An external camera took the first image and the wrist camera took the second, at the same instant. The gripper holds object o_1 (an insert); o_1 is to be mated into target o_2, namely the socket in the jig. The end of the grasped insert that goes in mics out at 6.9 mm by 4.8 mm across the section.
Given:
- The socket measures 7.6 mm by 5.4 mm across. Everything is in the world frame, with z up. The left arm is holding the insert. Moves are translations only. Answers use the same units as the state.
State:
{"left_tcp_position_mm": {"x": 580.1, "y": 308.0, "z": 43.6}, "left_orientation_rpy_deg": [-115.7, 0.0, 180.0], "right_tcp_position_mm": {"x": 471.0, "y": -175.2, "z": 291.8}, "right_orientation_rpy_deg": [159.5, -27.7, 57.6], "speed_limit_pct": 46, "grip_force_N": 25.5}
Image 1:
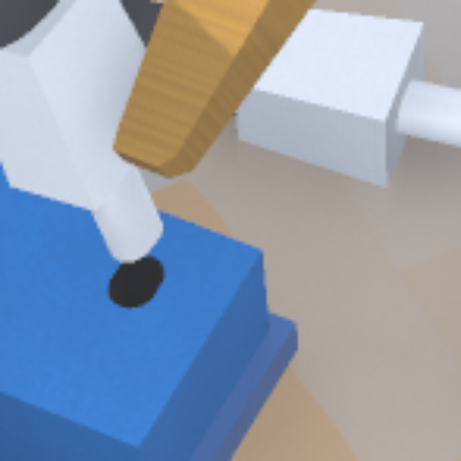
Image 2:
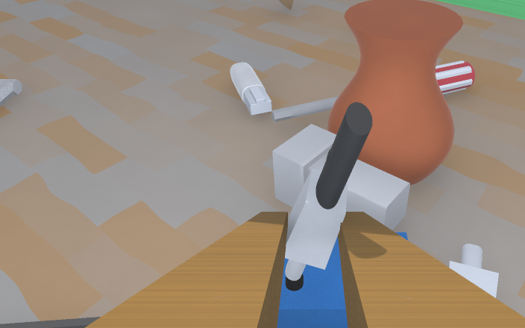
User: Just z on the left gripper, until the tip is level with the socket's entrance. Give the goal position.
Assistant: {"x": 580.1, "y": 308.0, "z": 37.8}
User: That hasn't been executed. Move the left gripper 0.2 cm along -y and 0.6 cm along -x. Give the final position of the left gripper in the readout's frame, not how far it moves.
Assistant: {"x": 574.1, "y": 306.0, "z": 43.6}
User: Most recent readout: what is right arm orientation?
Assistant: [159.5, -27.7, 57.6]
